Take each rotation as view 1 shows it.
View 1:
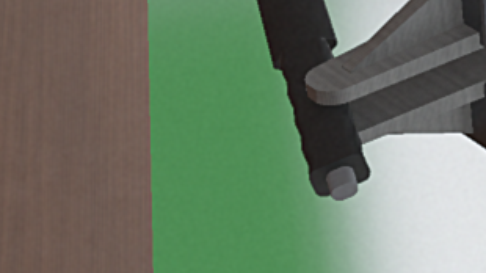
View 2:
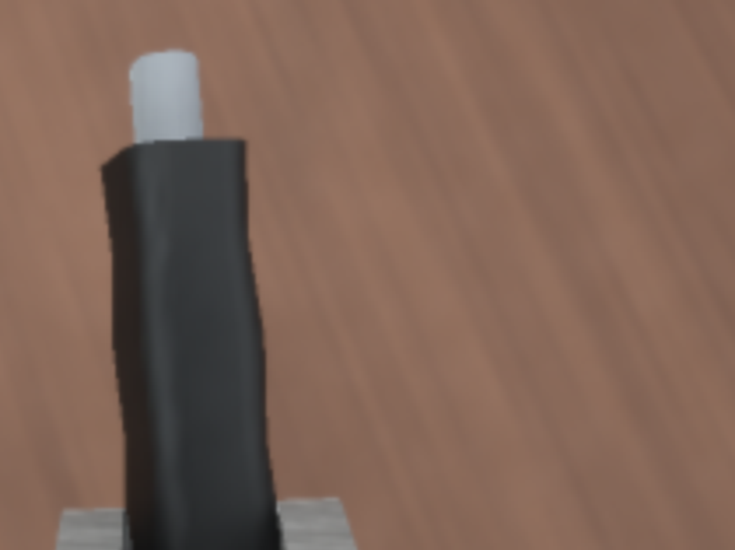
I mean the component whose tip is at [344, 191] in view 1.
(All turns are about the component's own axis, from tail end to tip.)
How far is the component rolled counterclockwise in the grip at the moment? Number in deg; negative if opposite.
14.1
